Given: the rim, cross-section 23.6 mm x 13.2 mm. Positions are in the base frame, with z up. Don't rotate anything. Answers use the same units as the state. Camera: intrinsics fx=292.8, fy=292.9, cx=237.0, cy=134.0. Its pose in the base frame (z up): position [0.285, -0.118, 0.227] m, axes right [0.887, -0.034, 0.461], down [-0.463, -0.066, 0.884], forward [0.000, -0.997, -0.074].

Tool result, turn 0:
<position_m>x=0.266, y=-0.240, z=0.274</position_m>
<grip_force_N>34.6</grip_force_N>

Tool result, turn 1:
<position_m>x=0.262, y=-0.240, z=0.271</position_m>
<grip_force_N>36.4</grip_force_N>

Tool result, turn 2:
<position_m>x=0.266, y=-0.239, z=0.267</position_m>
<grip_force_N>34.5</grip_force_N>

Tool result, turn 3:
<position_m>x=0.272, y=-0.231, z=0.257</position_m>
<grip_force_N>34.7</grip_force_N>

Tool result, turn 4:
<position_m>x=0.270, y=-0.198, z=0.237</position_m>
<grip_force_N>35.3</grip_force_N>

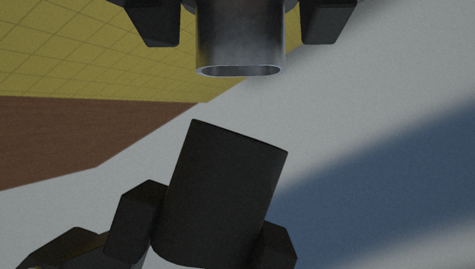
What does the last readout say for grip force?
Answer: 35.3 N

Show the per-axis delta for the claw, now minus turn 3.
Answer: x=-0.002, y=0.033, z=-0.020

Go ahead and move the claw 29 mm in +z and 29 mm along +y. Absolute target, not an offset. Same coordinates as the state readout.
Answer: x=0.270, y=-0.169, z=0.266
